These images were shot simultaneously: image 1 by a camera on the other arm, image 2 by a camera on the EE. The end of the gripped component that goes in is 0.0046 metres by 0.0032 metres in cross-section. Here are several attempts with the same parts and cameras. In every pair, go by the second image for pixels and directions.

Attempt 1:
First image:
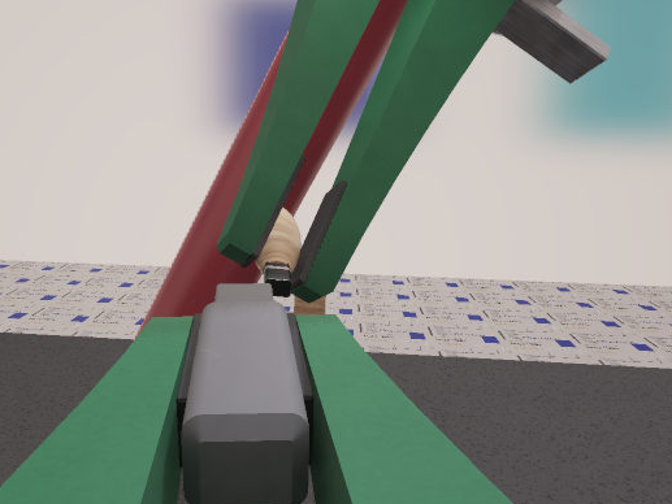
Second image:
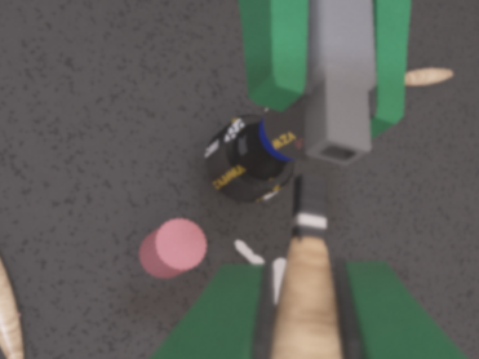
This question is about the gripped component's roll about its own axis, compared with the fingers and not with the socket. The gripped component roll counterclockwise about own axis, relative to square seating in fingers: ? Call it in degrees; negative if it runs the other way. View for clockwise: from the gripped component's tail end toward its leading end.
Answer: -26

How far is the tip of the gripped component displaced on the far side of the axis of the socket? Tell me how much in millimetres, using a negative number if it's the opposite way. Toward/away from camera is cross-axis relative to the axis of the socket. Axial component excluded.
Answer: -4
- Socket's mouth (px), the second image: (338, 153)

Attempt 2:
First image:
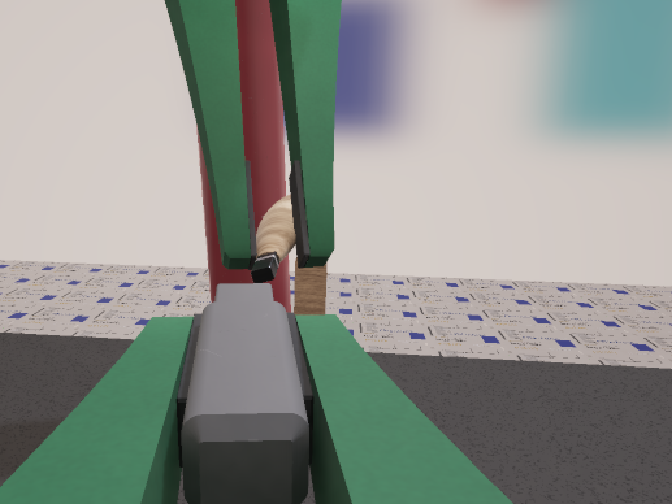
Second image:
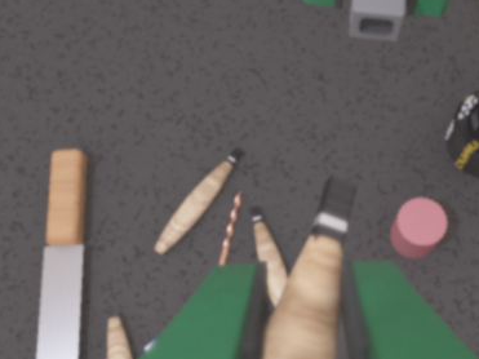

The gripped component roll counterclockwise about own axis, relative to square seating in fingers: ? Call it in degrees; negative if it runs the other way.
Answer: -19

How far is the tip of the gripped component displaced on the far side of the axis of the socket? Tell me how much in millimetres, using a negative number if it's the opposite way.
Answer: 4
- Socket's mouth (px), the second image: (376, 26)

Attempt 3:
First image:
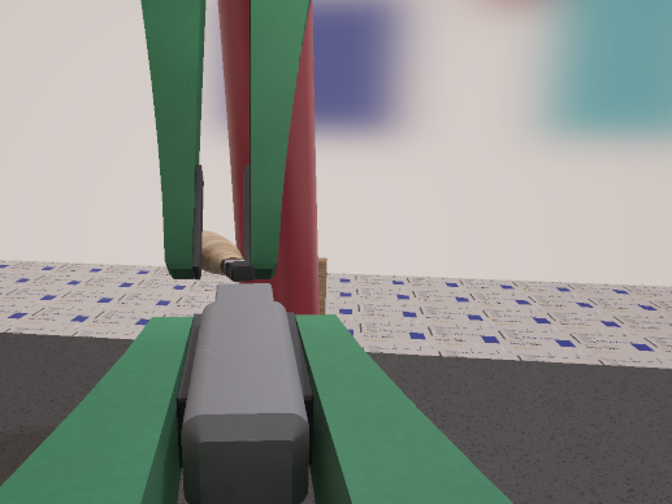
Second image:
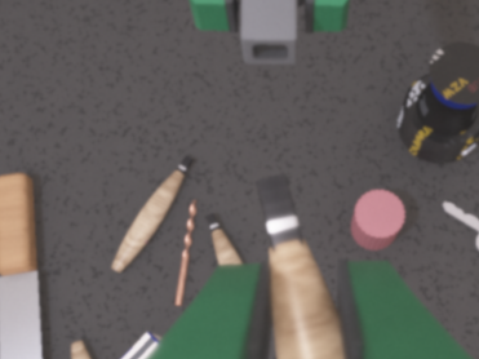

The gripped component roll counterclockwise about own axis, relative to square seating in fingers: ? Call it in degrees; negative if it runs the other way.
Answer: -1

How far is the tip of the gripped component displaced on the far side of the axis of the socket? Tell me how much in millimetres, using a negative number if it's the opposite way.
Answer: 2
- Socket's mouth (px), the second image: (270, 52)
